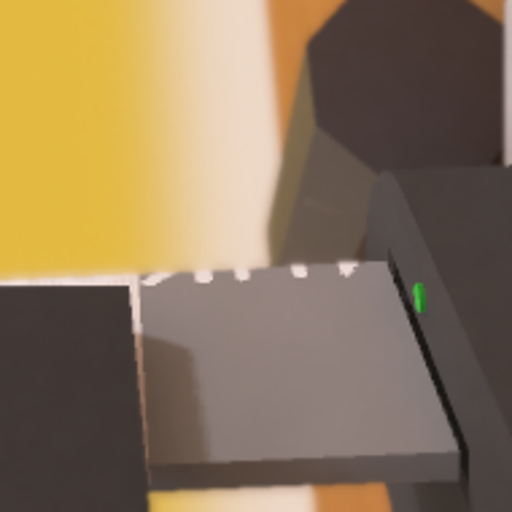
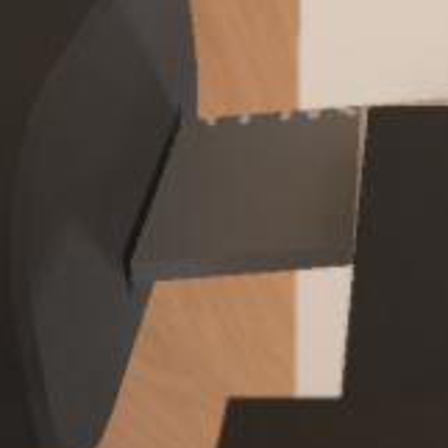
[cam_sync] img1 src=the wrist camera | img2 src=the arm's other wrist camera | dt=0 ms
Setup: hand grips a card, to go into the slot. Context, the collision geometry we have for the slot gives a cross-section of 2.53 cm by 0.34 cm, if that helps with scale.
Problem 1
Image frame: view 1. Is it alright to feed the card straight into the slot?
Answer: Yes. It's lined up and straight, so push it straight in.
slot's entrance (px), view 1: (423, 360)
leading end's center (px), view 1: (421, 358)
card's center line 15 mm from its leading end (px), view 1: (211, 368)
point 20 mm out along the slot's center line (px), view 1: (144, 371)
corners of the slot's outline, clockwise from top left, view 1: (388, 250), (466, 450), (466, 497), (389, 289)
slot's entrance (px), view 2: (157, 188)
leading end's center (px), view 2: (159, 192)
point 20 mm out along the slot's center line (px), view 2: (357, 173)
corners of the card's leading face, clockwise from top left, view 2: (181, 119), (183, 136), (131, 283), (128, 263)
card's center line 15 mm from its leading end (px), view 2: (309, 180)
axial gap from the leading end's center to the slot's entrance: 0.2 mm
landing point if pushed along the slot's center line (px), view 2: (157, 192)
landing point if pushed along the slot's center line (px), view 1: (423, 358)
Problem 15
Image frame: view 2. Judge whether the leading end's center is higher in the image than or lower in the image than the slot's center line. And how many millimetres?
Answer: 0.4 mm lower
